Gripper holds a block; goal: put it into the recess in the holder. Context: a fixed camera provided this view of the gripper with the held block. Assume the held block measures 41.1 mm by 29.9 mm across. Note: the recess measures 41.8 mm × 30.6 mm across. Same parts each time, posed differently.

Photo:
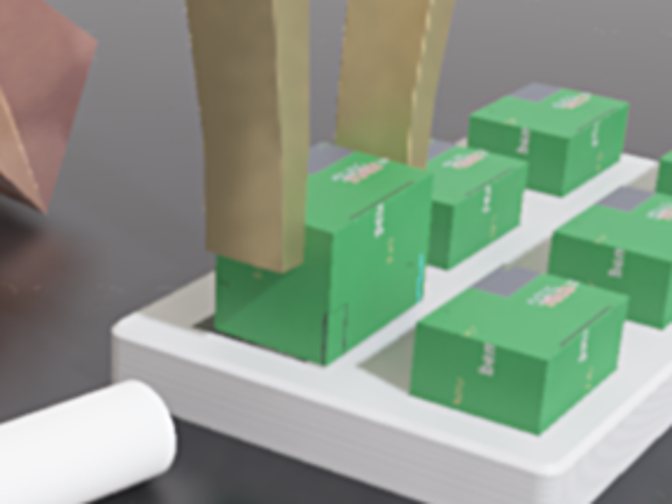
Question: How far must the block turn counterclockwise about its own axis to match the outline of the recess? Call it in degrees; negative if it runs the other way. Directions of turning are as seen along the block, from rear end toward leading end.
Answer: 2

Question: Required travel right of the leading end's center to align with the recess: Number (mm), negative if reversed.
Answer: -5.5

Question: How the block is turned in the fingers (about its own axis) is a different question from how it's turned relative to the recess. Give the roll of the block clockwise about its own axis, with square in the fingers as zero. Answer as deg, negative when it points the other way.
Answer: 0

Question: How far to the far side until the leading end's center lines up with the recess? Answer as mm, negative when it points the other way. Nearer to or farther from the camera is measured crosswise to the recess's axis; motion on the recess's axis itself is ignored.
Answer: 3.3

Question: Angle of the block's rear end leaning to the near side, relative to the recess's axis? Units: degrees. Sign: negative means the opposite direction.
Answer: 3
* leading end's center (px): [320, 314]

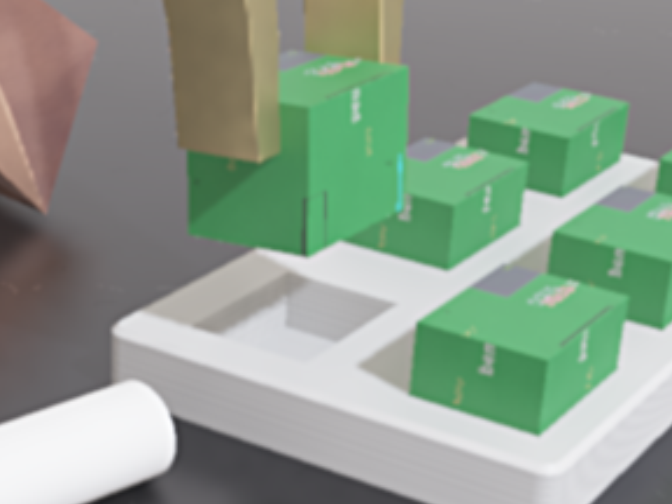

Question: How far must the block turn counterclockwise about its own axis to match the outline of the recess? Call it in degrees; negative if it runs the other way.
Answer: 0

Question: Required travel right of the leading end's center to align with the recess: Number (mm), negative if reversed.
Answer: 0.8

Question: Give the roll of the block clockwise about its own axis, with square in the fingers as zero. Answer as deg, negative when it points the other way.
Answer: 0

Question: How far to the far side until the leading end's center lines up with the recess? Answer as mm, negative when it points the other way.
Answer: 9.9

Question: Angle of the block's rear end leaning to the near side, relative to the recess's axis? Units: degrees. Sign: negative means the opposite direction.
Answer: -3
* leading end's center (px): [298, 221]

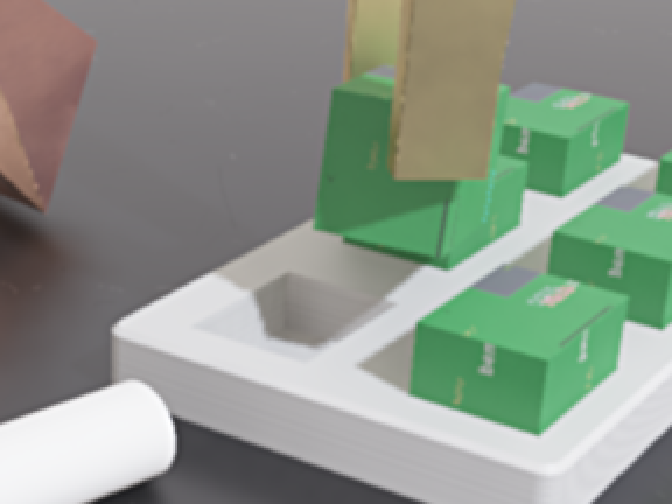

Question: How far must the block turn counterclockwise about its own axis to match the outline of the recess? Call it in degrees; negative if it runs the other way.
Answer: -12

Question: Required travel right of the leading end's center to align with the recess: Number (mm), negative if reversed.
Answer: -22.5

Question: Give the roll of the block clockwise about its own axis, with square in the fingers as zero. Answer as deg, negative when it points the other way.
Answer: 28

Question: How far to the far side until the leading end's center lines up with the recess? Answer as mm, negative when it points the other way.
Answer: -10.3

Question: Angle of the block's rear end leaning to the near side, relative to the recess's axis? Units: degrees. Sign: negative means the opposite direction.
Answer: -6
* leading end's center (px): [402, 224]

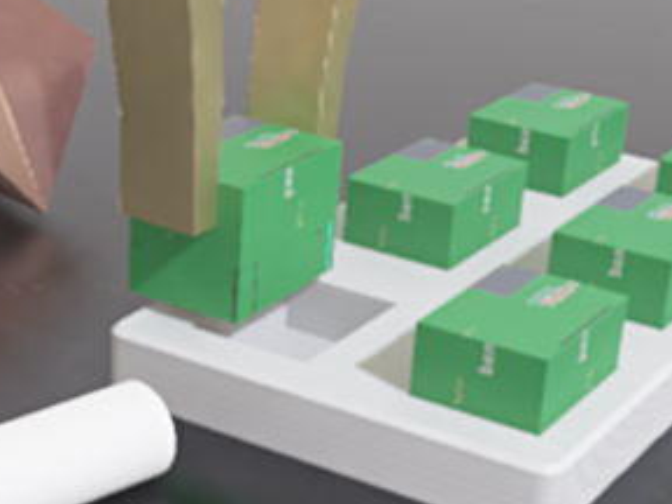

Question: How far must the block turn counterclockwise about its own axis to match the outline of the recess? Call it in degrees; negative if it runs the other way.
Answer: 0

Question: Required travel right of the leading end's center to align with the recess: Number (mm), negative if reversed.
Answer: 15.2

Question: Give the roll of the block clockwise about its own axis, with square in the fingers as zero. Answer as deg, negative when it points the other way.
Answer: 0

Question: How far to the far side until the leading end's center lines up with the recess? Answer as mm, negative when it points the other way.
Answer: -9.1

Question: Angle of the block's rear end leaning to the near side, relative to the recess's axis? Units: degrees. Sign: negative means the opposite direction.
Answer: 0
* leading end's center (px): [232, 280]

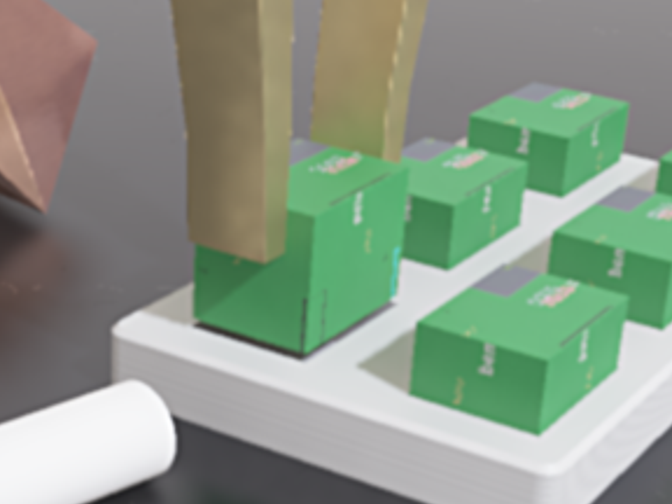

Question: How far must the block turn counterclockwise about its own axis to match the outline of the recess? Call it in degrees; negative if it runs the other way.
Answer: 0

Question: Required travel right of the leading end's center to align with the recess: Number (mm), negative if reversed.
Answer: 0.0

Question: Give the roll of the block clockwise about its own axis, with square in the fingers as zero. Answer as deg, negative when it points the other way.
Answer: 0

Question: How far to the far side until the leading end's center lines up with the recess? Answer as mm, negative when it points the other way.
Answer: 0.0

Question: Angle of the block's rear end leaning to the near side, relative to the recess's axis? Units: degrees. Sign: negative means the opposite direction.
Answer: 0
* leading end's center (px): [296, 306]

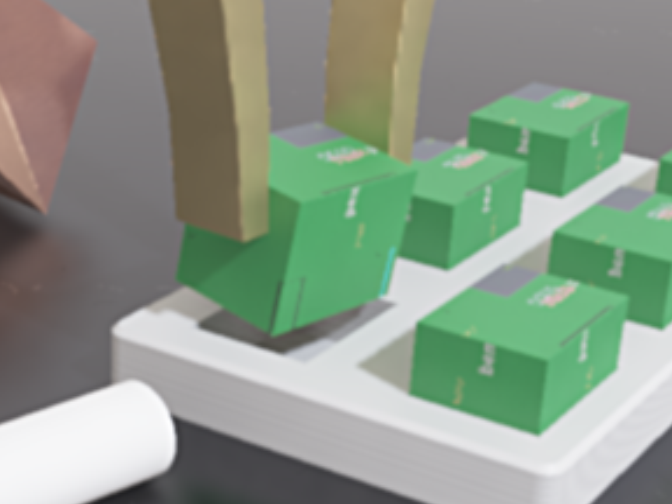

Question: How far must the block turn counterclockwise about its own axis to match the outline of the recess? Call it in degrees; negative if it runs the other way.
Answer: 9

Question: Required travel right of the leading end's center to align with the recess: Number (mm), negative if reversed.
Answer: 3.4

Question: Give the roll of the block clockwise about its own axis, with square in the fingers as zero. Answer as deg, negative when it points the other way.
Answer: 0

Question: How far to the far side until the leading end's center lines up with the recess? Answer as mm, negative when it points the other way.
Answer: -2.0

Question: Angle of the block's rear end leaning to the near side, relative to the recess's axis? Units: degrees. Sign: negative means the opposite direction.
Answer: 2
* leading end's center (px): [283, 287]

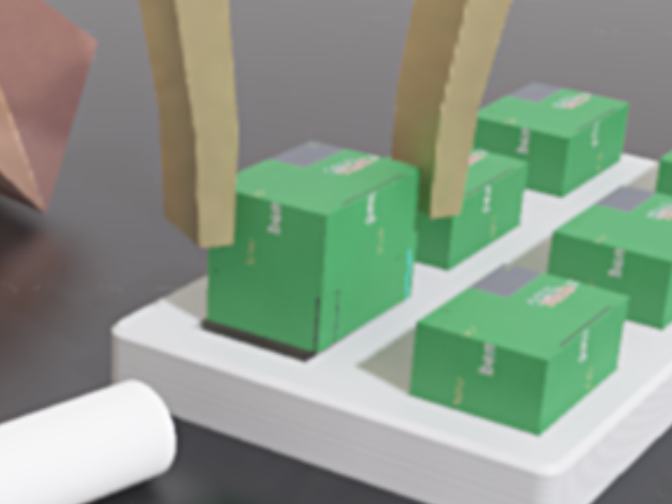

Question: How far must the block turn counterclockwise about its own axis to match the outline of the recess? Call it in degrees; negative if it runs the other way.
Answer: 1

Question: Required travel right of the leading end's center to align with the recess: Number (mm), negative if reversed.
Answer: -3.2

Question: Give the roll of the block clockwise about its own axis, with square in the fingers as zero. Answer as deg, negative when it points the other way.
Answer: -31

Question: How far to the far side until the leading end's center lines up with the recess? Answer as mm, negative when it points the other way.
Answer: -1.4

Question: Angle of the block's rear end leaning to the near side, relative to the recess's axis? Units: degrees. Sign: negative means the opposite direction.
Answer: -1
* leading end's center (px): [310, 308]

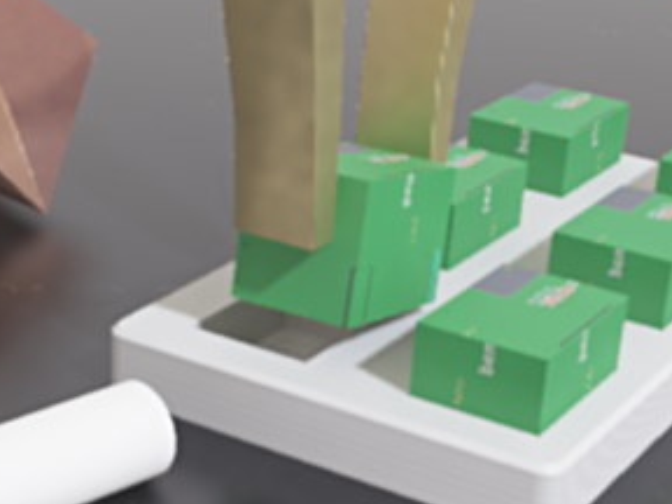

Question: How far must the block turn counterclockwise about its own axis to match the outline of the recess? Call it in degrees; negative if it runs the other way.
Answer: 0

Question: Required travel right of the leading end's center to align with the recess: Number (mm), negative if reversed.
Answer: -8.5

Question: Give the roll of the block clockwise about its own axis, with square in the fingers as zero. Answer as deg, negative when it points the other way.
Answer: 0

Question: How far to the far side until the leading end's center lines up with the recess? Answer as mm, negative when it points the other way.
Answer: 5.2

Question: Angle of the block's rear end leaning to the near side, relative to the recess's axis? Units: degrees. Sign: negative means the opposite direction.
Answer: -10
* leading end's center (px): [335, 299]
